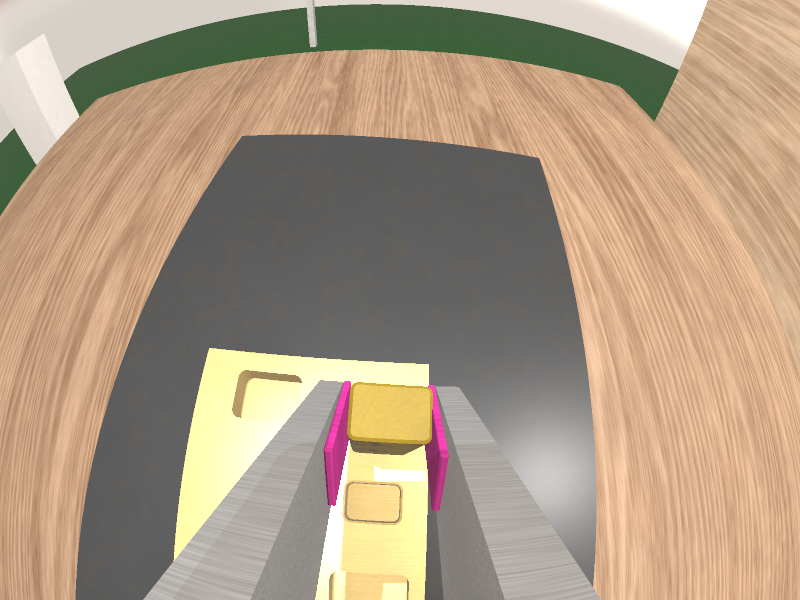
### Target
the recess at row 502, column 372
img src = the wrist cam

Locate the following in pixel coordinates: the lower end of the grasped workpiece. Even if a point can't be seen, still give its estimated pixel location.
(380,434)
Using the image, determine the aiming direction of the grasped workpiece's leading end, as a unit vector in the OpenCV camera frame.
[-0.11, 0.47, 0.88]
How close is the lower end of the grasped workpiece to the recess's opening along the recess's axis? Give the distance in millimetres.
Unclear when looking along the axis: about 12 to 27 mm. A look from the side would help.
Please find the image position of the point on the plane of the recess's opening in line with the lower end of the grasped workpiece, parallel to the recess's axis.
(380,441)
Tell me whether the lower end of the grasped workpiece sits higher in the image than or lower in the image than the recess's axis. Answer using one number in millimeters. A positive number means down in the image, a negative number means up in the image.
-25
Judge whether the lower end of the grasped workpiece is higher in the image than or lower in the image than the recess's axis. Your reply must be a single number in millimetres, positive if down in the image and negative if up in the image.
-25
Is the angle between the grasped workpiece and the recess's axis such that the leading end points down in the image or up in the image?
up
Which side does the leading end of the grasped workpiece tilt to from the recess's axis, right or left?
left
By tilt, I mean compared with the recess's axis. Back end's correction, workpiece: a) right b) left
b
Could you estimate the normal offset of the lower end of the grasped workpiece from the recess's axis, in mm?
26
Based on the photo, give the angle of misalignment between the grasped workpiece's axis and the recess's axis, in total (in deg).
5
